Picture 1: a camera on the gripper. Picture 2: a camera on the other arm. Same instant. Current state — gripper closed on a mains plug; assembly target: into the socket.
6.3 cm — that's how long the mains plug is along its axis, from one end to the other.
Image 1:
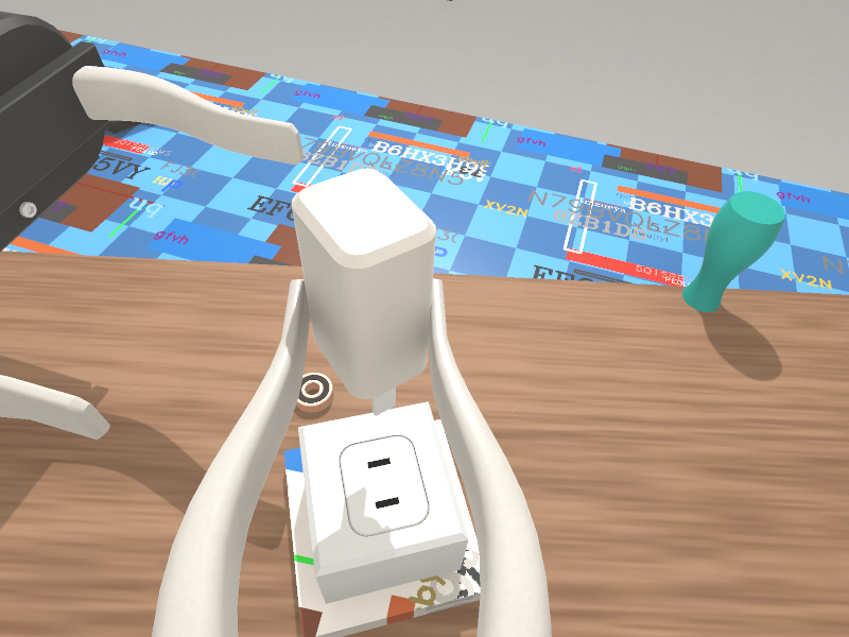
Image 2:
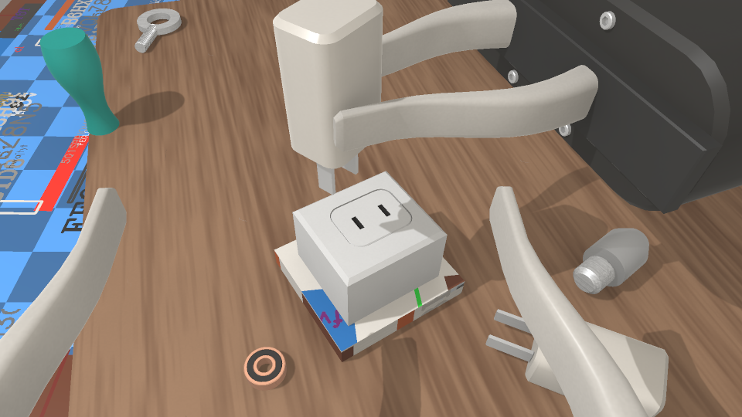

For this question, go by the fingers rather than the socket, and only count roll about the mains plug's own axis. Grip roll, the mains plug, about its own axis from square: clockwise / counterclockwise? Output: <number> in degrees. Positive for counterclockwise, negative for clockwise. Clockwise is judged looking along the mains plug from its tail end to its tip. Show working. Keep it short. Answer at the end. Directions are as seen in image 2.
Across its tip, its midline runs from (332, 176) to (346, 184)
Square in the fingers, that would run from (336, 174) to (342, 186)
So it's rolled about 32° counterclockwise
Final answer: 32

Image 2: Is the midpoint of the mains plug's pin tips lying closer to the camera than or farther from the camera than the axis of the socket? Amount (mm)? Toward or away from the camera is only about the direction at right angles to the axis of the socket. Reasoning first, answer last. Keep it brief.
Image 2: tip at (339, 180), socket at (371, 216)
Image 1: tip at (372, 393), socket at (383, 482)
Let g be the gap along the axis, d the offset away from image 2's camera, and s the offset to the right in image 2
s ≈ -12.1 mm
In image 2 it looks 12.4 mm out along the axis: 0.66 g + 0.75 d + 0.03 s = 12.4
In image 1 it looks -1.7 mm across the axis (right is positive): 0.92 d - 0.4 s = -1.7
Solving: g = 27.4 mm, d = -7.1 mm
Final answer: 7.1 mm closer

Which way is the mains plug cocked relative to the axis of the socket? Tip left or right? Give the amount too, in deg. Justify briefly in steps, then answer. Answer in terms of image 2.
Tip at (339, 180)
50 mm back along its center line: (331, 53)
If it were straight, that would be at (334, 53)
The difference has a component of 3.7 px left
At about 3.57 px/mm, that's 3.7 / 3.57 = 1.0 mm
Its tail end leans asin(1.0 / 50) = 1° that way, so its tip points right
Final answer: 1° right

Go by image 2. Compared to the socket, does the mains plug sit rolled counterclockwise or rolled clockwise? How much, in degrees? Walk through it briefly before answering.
Across its tip, its midline runs from (332, 176) to (346, 184)
Matched to the socket, that would run from (334, 175) to (343, 185)
So it's rolled about 20° counterclockwise
Final answer: 20° counterclockwise
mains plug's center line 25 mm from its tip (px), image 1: (369, 335)
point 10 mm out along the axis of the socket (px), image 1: (382, 467)
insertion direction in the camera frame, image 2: [-0.01, 0.65, 0.76]
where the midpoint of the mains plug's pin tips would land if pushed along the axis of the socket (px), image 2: (340, 230)
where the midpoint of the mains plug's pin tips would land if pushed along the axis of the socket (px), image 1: (375, 440)

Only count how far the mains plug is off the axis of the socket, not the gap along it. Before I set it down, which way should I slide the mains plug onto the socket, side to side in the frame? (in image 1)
Right
